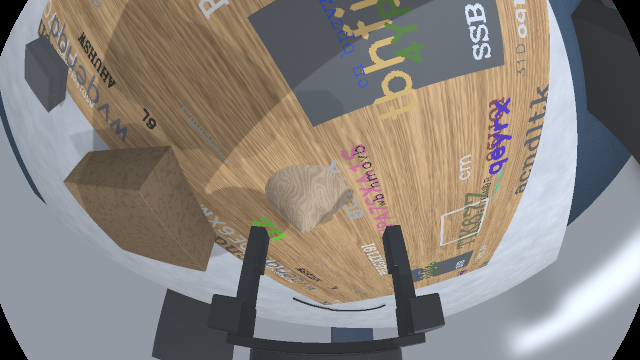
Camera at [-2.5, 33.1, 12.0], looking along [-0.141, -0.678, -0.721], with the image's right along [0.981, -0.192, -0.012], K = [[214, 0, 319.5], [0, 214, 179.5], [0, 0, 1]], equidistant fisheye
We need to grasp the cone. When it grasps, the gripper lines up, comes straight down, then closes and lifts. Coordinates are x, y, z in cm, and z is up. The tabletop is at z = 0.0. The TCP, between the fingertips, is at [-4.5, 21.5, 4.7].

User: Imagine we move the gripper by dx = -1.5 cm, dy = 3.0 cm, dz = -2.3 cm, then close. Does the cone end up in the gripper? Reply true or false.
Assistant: false

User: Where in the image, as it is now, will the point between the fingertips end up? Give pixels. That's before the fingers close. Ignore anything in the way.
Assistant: [293, 177]

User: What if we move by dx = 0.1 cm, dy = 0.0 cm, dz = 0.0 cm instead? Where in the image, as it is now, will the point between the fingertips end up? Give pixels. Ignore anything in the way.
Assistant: [326, 233]

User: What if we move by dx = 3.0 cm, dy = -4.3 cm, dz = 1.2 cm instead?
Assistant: [373, 269]
